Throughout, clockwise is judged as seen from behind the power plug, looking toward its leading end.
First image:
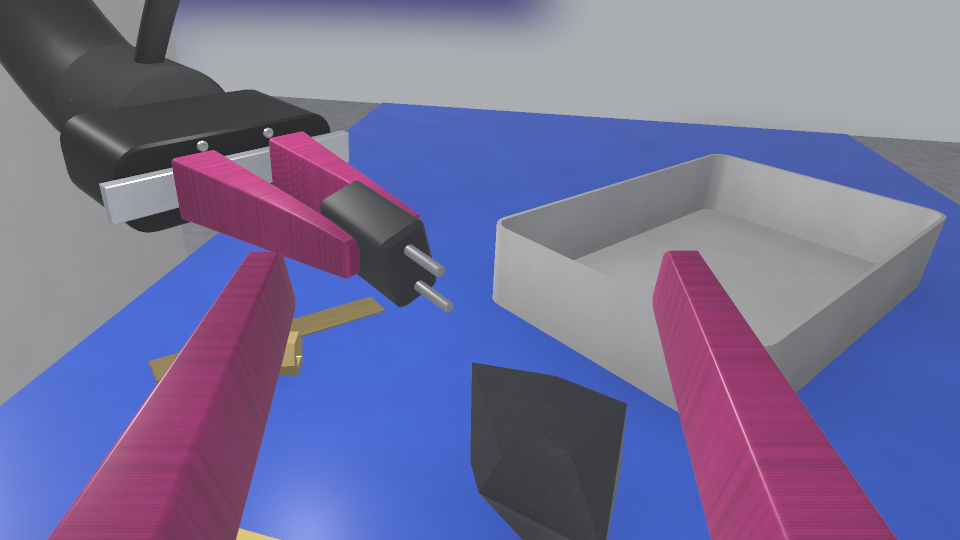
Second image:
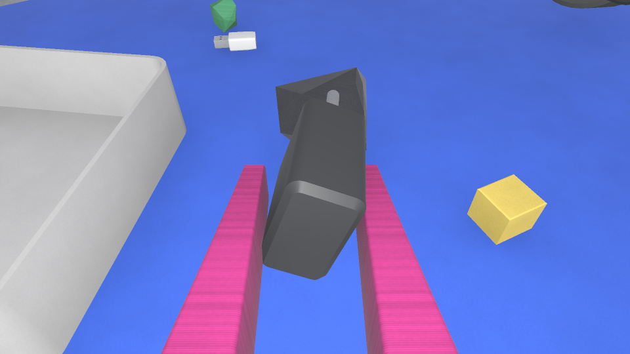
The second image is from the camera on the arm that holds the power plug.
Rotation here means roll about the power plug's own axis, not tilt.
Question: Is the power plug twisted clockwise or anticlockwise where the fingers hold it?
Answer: clockwise
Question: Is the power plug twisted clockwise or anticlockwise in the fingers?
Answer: clockwise
